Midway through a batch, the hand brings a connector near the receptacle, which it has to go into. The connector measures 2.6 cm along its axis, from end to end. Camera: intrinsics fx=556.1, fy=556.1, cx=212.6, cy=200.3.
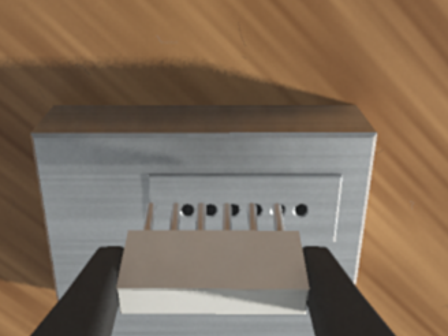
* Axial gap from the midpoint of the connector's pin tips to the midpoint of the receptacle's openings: 9 mm

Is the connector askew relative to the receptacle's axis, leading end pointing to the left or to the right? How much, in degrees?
1 deg right

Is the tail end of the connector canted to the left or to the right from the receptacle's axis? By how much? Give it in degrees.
1 deg left
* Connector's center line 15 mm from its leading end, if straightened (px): (214, 245)

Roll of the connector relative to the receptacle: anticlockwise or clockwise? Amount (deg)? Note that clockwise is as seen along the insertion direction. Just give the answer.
0 deg

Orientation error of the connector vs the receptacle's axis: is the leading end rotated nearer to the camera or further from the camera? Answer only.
Nearer

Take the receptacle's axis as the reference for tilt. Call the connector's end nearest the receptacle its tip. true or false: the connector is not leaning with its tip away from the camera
true
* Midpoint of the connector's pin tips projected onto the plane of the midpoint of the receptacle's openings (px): (213, 186)
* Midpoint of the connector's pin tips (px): (213, 206)

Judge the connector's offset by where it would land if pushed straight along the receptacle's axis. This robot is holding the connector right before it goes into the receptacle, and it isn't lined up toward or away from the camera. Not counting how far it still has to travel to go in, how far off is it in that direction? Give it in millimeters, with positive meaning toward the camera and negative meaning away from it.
+6 mm

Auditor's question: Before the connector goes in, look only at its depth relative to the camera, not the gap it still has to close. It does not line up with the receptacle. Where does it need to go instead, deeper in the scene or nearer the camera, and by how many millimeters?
Deeper in the scene, 6 mm
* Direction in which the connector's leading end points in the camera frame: [0.01, -0.60, 0.80]
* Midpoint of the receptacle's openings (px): (244, 210)
